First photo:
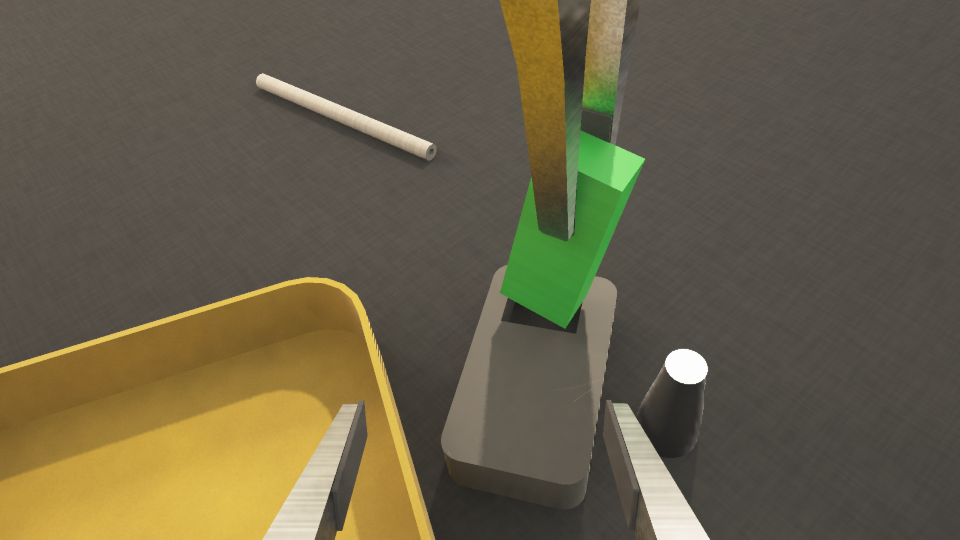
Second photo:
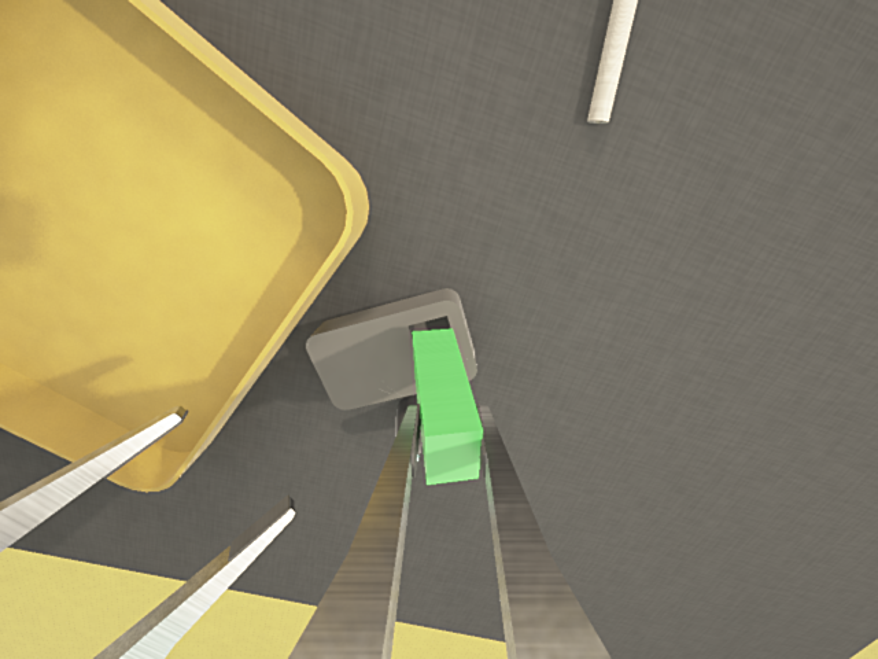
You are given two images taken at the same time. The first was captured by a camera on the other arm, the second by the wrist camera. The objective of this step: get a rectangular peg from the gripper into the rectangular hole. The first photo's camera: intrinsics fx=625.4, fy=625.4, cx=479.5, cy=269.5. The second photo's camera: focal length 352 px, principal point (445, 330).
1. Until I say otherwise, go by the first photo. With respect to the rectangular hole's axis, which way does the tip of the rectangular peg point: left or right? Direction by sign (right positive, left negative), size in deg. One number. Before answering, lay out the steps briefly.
Tip at (543, 294)
50 mm back along its center line: (581, 187)
If it were straight, that would be at (543, 190)
The difference has a component of 37.8 px right
At about 3.36 px/mm, that's 37.8 / 3.36 = 11.2 mm
Its back end leans asin(11.2 / 50) = 13° that way, so its tip points left
Final answer: -13
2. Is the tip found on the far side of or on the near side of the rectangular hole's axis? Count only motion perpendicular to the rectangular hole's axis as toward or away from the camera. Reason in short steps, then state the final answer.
The first photo: tip at (543, 294), rectangular hole at (543, 305)
The second photo: tip at (433, 352), rectangular hole at (435, 344)
Let g be the gap along the axis, d the offset away from the first photo's camera, and s the offset to the right in the first photo
s ≈ 0.1 mm
In the first photo it looks 4.0 mm out along the axis: 0.61 g + 0.8 d = 4.0
In the second photo it looks 3.9 mm out along the axis: 0.43 g - 0.47 d + 0.77 s = 3.9
Solving: g = 7.8 mm, d = -1.0 mm
Final answer: near side
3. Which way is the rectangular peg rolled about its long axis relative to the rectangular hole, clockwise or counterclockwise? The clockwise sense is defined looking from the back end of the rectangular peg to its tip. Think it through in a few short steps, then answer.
Across its tip, its midline runs from (512, 277) to (576, 311)
Matched to the rectangular hole, that would run from (508, 283) to (579, 304)
So it's rolled about 15° clockwise
Final answer: clockwise
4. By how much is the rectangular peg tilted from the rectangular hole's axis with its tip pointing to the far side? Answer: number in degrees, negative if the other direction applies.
-3
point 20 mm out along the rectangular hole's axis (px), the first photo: (543, 269)
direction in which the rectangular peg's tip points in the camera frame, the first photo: [-0.15, 0.67, 0.72]
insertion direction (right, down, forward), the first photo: [0.08, 0.65, 0.76]
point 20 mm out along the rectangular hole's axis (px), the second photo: (433, 363)
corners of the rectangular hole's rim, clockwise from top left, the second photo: (407, 325), (447, 315), (461, 362), (424, 372)
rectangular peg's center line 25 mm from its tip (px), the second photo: (439, 387)
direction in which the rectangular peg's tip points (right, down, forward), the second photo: [-0.14, -0.55, 0.83]
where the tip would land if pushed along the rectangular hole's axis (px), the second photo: (433, 345)
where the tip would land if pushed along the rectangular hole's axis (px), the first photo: (543, 307)
